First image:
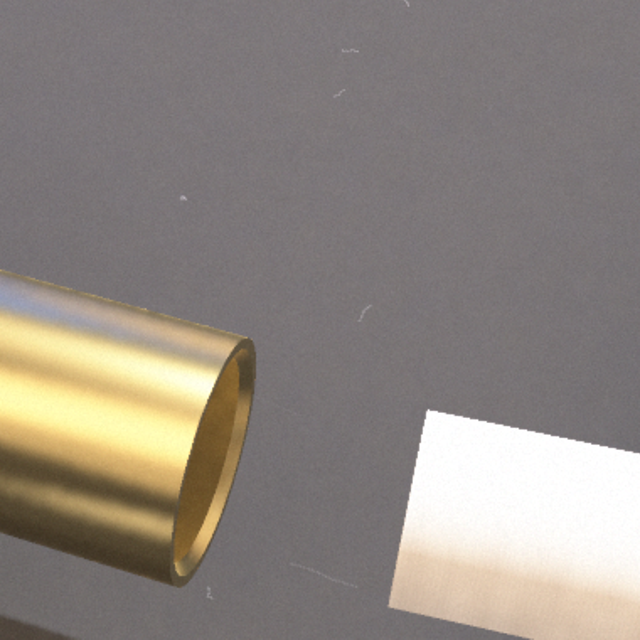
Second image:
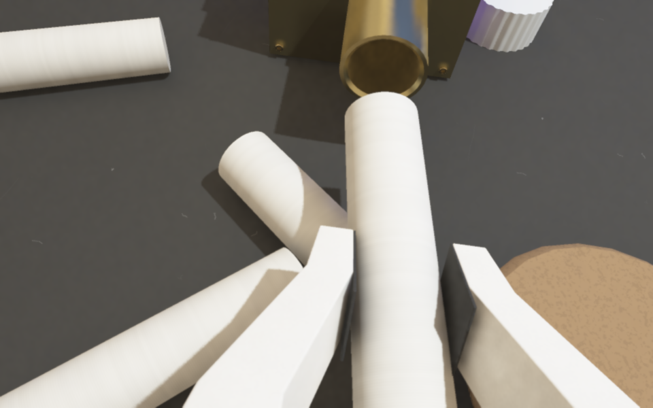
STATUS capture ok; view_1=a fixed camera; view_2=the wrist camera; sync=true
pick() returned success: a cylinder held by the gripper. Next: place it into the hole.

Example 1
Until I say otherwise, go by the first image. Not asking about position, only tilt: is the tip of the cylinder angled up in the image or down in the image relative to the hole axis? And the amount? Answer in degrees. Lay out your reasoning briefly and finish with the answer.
Tip at (408, 508)
20 mm back along its center line: (560, 541)
If it were straight, that would be at (557, 551)
The difference has a component of 10.9 px up in the image
At about 7.73 px/mm, that's 10.9 / 7.73 = 1.4 mm
Its back end leans asin(1.4 / 20) = 4° that way, so its tip points down in the image
So: 4° down
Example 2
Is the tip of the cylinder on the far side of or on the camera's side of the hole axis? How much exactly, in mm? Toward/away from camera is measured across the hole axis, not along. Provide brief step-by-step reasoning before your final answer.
The first image: tip at (408, 508), hole at (214, 462)
The second image: tip at (380, 118), hole at (383, 72)
Let g be the gap along the axis, d the offset away from the first image's camera, and s the offset downward in the first image
s ≈ -1.3 mm
In the first image it looks 26.1 mm out along the axis: 0.98 g + 0.2 d = 26.1
In the second image it looks 15.9 mm out along the axis: 0.65 g + 0.66 d + 0.37 s = 15.9
Solving: g = 27.0 mm, d = -1.8 mm
So: 1.8 mm to the camera's side
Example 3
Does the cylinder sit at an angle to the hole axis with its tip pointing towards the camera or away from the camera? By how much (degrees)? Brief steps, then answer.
If it were straight, the cylinder would be seen about 84° from end-on
It's seen about 90° from end-on
Its back end leans 90 - 84 = 6° away from the camera, so its tip points towards the camera
So: 6° towards
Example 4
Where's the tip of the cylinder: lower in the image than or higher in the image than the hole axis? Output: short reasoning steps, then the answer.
Tip at (408, 508), hole at (214, 462)
Gap along the axis ≈ 27.0 mm
Pushed straight in, it lands at (214, 452)
Its miss has a component of 9.9 px up in the image
Scale that way ≈ 7.4 px/mm
Offset = 9.9 / 7.4 = 1.3 mm
So: higher
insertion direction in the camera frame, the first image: [-0.93, -0.25, 0.27]
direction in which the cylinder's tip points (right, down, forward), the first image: [-0.97, -0.19, 0.16]
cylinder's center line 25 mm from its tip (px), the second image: (385, 175)
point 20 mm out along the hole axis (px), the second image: (380, 108)
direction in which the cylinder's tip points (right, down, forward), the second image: [0.00, -0.86, 0.51]
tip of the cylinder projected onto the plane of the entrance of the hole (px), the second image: (384, 68)
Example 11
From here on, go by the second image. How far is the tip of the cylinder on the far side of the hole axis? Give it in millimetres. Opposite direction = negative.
-2.3
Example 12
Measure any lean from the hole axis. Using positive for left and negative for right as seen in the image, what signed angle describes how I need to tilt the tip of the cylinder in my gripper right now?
-6°
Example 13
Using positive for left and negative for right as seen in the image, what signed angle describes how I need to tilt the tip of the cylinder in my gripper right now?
-6°
